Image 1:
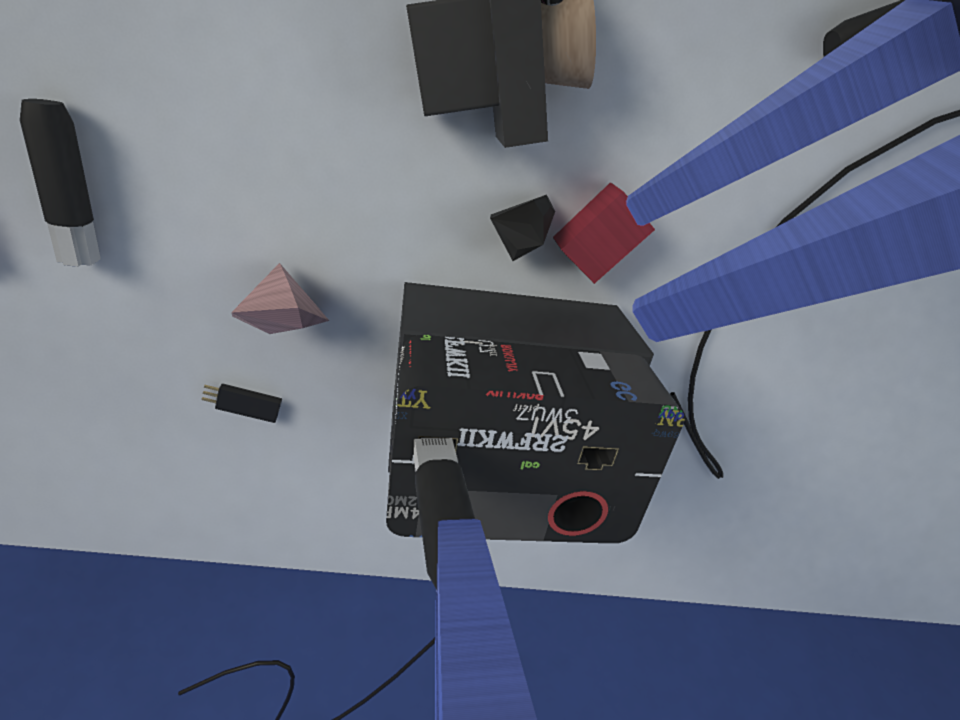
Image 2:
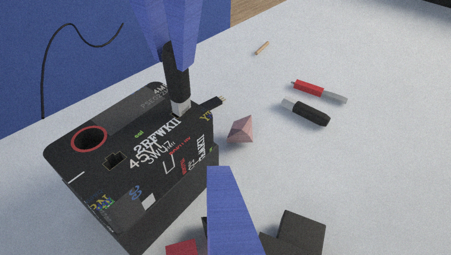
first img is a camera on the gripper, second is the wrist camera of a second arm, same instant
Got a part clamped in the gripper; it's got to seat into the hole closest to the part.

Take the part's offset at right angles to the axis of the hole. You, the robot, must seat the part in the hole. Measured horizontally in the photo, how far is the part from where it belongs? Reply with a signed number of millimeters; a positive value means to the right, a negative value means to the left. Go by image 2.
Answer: +1 mm

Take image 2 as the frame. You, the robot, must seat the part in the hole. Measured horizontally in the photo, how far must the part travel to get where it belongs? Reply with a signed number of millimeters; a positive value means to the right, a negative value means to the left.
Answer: -1 mm

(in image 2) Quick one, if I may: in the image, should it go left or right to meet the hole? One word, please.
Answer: left

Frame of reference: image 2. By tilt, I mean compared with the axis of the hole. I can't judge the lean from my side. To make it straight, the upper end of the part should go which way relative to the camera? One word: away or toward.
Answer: away

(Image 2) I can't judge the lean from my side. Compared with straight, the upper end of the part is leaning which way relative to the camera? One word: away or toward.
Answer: toward

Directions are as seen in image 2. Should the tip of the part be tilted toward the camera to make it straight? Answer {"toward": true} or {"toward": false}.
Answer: {"toward": true}
